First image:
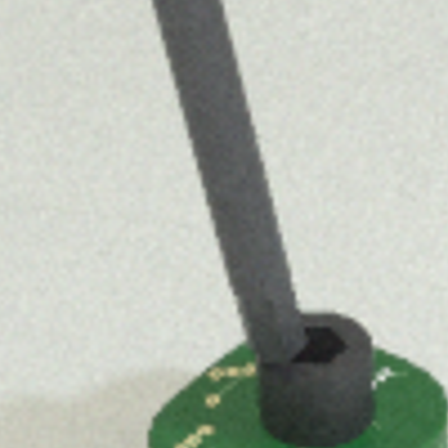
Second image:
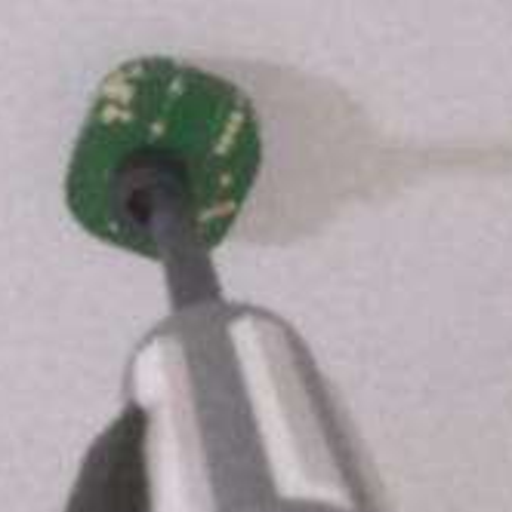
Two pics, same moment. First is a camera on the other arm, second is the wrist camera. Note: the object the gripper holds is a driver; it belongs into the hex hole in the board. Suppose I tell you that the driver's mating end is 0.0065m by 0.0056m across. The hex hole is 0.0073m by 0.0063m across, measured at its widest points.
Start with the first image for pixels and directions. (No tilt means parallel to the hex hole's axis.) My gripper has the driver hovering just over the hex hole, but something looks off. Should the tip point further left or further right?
Further left.
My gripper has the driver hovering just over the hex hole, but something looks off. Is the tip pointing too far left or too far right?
Too far right.
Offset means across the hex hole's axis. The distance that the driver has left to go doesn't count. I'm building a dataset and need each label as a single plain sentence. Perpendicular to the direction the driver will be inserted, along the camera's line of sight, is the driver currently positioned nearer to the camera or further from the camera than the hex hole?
It is positioned nearer to the camera.
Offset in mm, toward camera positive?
1 mm
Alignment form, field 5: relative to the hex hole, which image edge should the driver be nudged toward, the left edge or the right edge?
Right edge
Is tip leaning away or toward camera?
away
